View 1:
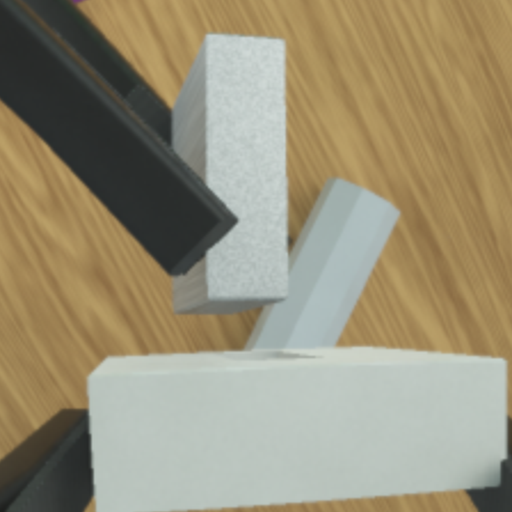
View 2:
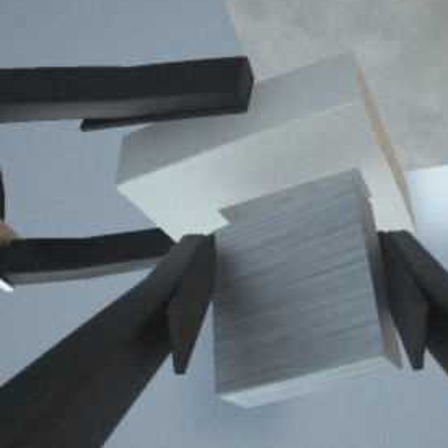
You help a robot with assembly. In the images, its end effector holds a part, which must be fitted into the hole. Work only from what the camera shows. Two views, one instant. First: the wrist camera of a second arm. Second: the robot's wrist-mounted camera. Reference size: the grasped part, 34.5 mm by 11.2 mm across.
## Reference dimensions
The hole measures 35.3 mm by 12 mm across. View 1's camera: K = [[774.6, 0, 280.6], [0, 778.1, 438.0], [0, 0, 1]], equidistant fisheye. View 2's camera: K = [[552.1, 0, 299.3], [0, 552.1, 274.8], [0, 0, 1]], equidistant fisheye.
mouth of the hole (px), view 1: (260, 355)
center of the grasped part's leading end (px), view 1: (223, 308)
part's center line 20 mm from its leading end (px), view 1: (222, 183)
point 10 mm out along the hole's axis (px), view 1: (258, 291)
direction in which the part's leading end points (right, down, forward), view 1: [0.01, 0.99, 0.11]
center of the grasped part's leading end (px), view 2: (289, 216)
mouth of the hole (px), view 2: (294, 203)
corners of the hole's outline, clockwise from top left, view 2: (216, 210), (358, 167), (372, 197), (239, 234)
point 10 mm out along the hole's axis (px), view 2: (296, 238)
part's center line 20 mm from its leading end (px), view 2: (298, 296)
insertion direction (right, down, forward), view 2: [-0.06, -0.87, 0.49]
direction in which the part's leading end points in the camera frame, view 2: [-0.10, -0.87, 0.48]
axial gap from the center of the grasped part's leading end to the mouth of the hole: 7.6 mm
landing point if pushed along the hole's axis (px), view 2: (288, 189)
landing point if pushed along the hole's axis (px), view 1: (224, 356)
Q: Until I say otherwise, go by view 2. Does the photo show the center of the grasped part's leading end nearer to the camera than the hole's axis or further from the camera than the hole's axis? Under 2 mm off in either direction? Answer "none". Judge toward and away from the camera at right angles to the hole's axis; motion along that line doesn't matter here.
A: nearer
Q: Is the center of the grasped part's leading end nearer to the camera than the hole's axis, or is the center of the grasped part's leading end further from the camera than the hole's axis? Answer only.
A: nearer
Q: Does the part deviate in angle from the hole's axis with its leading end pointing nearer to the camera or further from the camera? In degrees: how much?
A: 1° nearer
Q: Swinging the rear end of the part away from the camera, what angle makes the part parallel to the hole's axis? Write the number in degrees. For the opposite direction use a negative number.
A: -1
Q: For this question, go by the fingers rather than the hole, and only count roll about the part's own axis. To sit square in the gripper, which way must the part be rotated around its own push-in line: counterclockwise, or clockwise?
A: It must be rotated clockwise, by 27 degrees.
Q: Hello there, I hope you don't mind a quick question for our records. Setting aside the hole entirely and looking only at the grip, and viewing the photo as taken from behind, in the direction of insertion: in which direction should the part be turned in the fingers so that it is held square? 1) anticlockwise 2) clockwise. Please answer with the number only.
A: 2
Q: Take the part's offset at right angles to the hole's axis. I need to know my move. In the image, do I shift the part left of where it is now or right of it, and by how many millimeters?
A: Right of it, 1.3 mm
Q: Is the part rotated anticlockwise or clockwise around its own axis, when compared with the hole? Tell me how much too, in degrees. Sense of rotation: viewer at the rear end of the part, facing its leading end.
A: 5° anticlockwise
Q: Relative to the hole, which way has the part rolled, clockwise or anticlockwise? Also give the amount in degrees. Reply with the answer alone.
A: 5° anticlockwise
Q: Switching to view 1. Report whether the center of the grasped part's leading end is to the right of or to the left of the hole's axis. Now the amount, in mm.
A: 5.6 mm left
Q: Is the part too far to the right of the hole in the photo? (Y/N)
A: N
